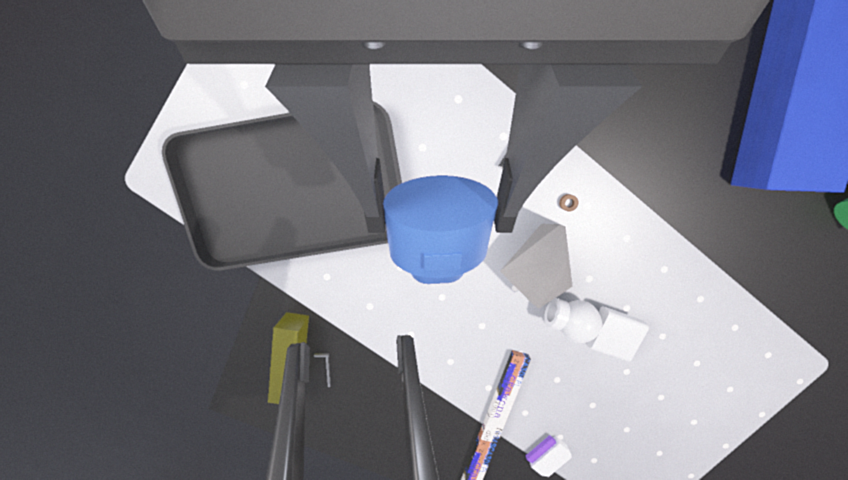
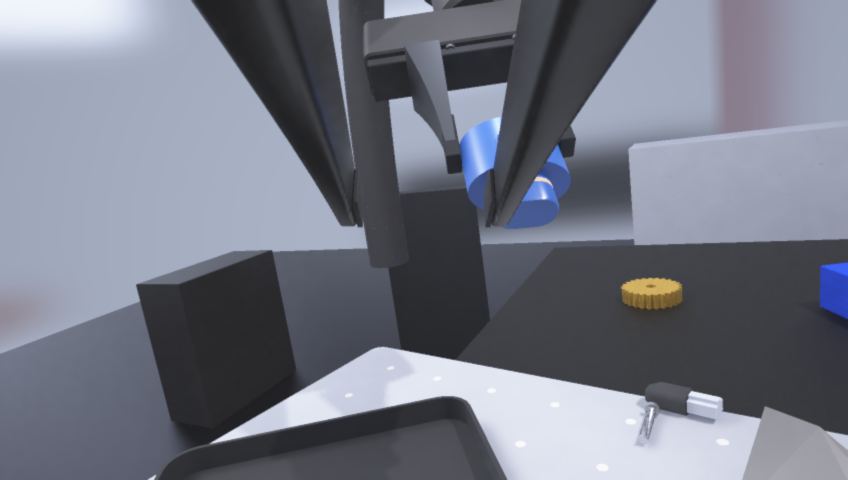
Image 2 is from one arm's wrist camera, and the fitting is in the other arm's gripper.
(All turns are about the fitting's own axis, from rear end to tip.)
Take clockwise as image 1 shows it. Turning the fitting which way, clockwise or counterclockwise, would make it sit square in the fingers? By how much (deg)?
4° clockwise
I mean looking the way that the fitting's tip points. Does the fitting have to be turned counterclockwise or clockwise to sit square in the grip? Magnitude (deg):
4° clockwise
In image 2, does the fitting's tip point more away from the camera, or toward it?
Toward
